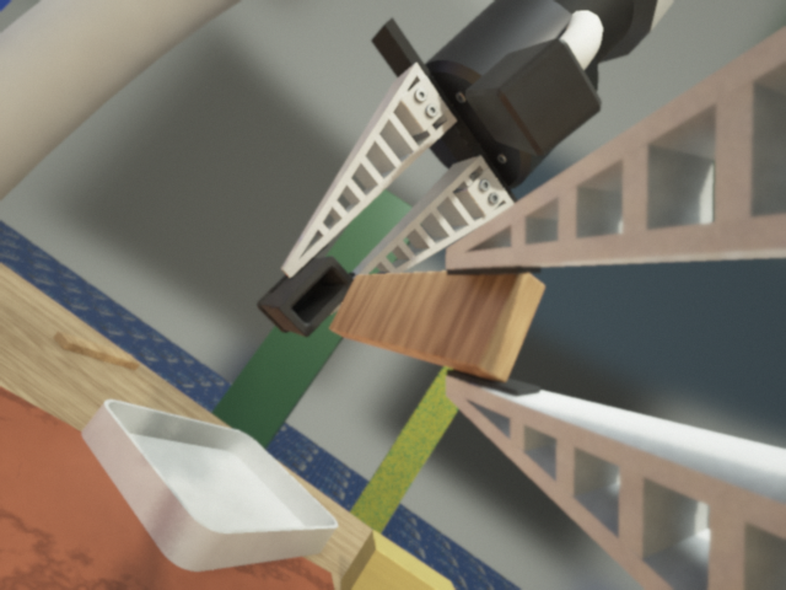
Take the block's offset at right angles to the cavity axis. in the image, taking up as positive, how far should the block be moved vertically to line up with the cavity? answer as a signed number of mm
+2.8 mm
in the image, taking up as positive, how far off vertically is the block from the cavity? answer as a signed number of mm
-2.8 mm
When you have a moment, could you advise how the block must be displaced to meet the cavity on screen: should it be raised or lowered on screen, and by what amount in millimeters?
Raised, 2.8 mm
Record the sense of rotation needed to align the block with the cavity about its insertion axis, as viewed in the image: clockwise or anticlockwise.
clockwise
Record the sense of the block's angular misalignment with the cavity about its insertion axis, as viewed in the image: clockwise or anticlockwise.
anticlockwise
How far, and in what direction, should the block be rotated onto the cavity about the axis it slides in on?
17 degrees clockwise
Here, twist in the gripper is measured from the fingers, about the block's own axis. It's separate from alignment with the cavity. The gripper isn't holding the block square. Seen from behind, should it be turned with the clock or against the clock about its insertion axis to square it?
It should be turned against the clock.
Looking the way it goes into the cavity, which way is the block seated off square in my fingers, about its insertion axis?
Clockwise
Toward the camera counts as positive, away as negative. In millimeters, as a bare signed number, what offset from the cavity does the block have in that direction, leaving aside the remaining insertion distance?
-3.6
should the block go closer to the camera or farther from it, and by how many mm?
closer to the camera, 3.6 mm
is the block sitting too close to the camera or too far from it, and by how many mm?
too far from the camera, 3.6 mm
